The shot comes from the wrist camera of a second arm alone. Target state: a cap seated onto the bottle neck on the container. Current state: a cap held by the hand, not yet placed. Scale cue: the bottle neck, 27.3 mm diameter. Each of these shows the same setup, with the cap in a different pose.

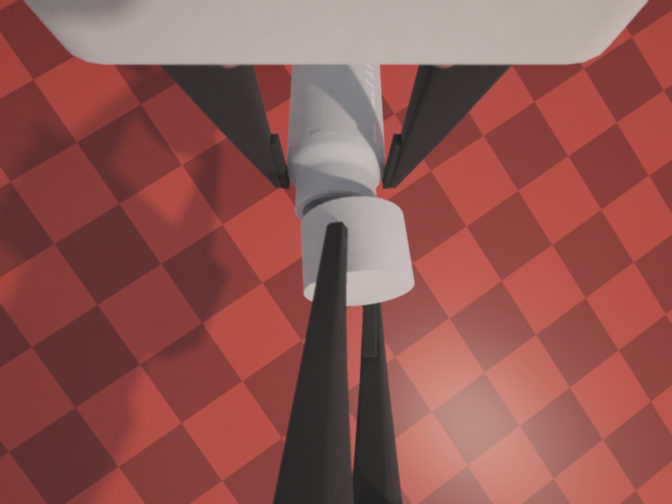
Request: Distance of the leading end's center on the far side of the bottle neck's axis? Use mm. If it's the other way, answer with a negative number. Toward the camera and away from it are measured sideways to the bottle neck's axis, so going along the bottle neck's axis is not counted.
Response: -5.0

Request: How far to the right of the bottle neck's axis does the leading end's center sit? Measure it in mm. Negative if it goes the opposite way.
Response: 5.2
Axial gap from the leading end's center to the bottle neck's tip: 6.2 mm

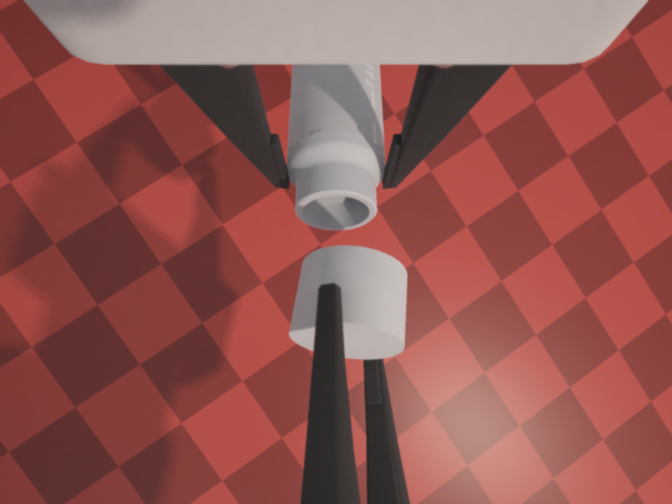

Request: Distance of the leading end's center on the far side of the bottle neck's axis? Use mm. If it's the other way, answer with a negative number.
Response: -1.5

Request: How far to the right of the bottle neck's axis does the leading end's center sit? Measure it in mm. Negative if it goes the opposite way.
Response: 5.7
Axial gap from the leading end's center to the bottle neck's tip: 21.5 mm

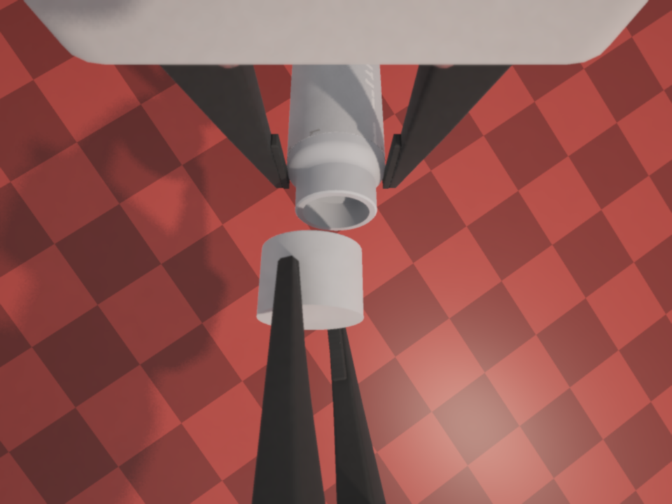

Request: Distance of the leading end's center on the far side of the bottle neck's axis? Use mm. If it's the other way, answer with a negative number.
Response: 2.6

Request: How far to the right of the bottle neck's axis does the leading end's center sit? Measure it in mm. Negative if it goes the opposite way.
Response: -7.7
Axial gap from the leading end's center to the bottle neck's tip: 12.8 mm

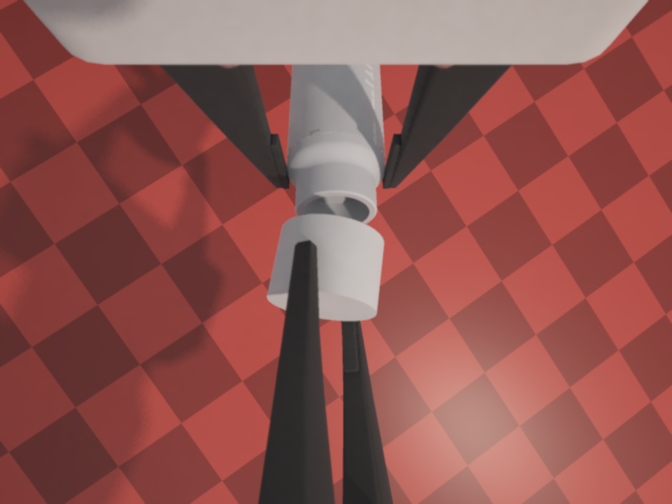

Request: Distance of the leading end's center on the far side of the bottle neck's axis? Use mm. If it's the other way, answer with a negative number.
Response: -3.8

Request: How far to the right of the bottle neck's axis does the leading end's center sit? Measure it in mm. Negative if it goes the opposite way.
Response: -1.1
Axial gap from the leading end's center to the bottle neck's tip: 10.9 mm

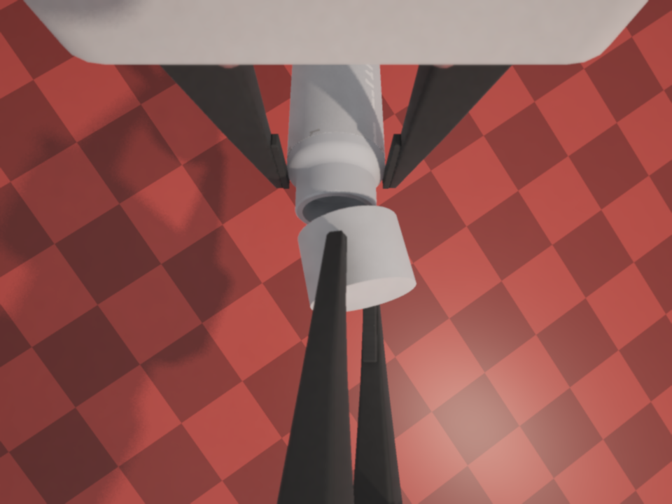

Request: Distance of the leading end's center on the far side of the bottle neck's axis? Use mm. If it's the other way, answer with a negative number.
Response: -2.5

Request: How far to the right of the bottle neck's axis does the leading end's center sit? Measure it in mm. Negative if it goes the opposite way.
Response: 3.7
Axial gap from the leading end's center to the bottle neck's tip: 7.6 mm

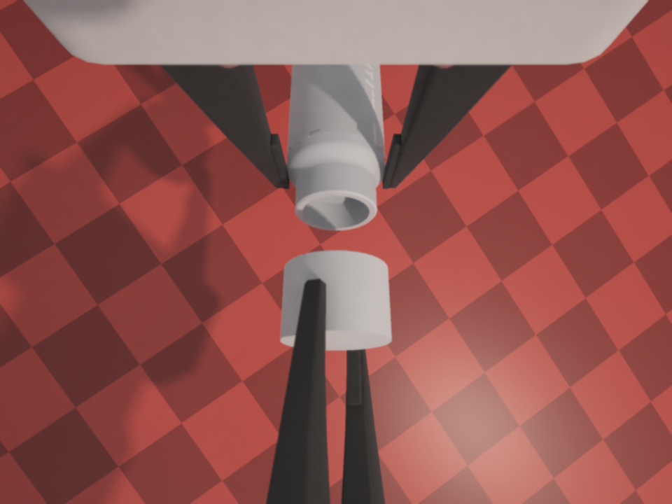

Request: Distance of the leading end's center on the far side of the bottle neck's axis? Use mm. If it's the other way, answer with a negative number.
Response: 0.0

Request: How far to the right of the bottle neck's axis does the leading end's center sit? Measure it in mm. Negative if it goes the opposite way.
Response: 0.0
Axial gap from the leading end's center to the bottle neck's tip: 20.1 mm

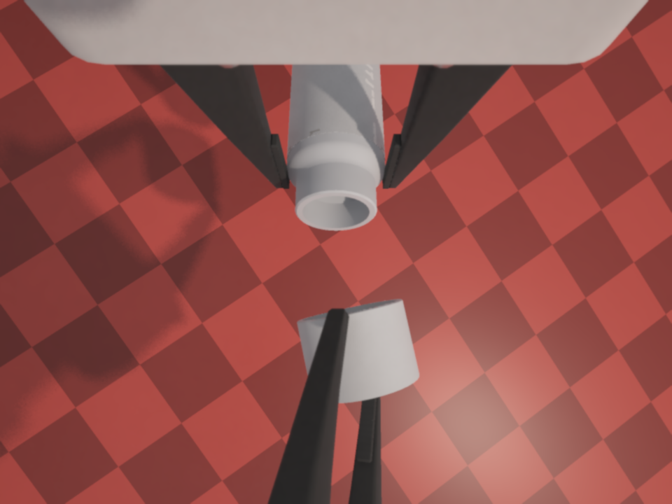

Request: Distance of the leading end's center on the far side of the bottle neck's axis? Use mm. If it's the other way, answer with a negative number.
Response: 0.4

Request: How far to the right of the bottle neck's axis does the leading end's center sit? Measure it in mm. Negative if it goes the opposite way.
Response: 4.1
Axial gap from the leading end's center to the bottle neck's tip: 32.9 mm

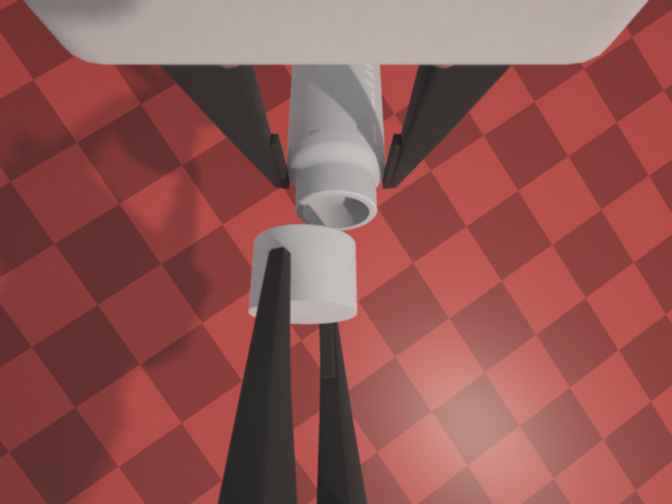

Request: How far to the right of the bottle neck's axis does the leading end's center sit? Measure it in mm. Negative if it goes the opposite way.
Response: -9.9
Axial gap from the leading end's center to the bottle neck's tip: 11.7 mm
